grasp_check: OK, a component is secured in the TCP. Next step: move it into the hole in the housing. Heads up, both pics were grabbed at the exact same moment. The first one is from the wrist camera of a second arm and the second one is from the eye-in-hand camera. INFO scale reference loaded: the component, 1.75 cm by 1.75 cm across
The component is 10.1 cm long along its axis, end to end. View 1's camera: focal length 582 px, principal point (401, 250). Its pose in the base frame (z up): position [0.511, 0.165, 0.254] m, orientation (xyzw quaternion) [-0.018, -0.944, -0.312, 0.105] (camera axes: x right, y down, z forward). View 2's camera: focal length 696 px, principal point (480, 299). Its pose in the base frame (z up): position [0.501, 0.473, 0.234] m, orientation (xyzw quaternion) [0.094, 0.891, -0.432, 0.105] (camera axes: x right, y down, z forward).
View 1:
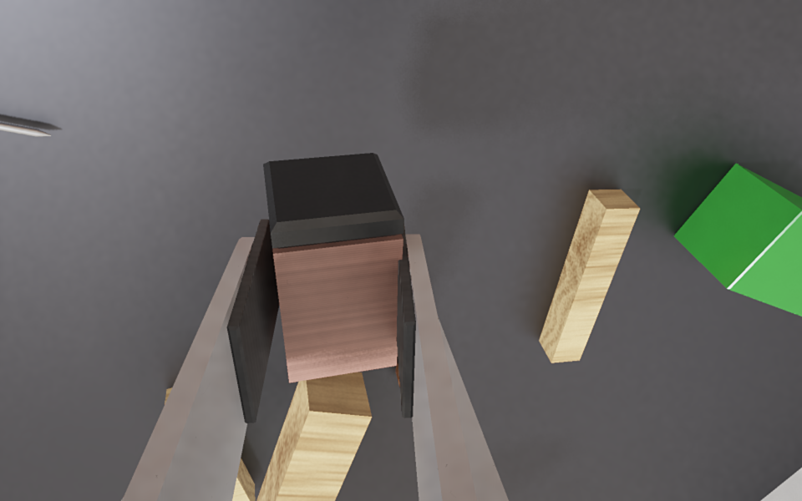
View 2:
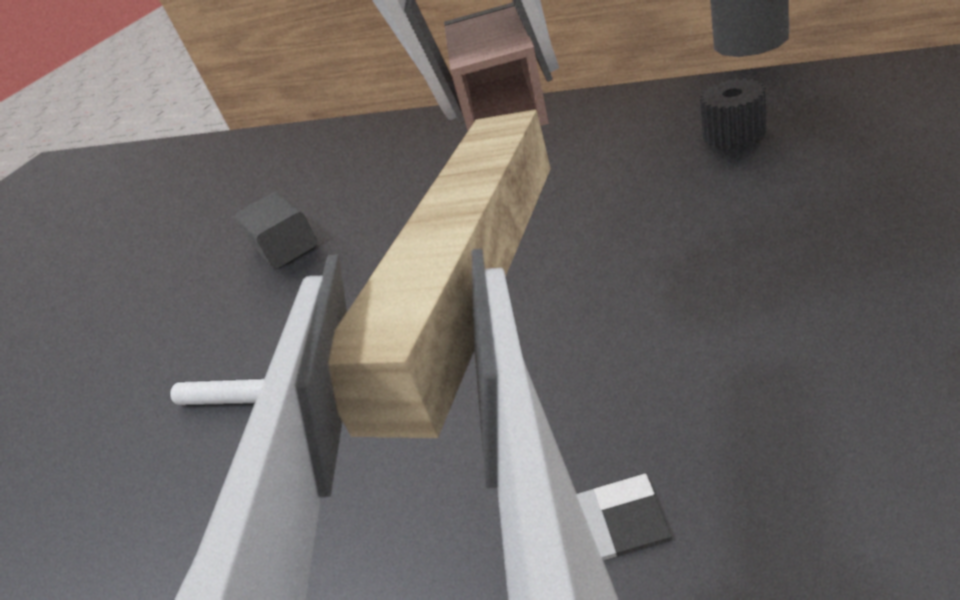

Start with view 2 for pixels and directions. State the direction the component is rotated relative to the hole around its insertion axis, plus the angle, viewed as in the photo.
counterclockwise, 3°

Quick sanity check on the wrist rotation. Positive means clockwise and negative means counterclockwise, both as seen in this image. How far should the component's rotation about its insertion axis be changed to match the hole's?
3°

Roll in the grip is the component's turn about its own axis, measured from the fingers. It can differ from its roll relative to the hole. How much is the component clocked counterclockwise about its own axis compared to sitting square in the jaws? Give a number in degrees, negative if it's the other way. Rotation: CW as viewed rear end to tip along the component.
16
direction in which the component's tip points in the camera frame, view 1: [0.34, -0.84, -0.43]
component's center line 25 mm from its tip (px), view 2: (490, 187)
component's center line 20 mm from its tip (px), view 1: (317, 440)
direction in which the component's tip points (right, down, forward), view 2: [0.27, -0.60, 0.76]
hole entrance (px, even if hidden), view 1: (335, 334)
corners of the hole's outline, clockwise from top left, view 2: (461, 75), (526, 57), (539, 118), (477, 134)

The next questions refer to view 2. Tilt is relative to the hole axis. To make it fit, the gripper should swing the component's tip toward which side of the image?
Left

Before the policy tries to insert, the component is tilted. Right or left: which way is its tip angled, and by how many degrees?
Right, 19 degrees
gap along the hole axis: 25 mm

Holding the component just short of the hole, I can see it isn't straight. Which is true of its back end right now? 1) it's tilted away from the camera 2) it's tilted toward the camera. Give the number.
2
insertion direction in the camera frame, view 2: [-0.09, -0.64, 0.77]
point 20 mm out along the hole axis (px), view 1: (338, 386)
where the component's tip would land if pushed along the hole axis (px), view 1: (334, 326)
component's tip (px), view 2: (513, 144)
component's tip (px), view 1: (337, 390)
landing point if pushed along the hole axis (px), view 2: (503, 105)
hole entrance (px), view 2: (501, 97)

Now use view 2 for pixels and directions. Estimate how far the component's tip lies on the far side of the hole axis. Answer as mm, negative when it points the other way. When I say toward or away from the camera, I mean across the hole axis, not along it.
3

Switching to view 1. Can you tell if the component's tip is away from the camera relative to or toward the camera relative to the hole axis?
away
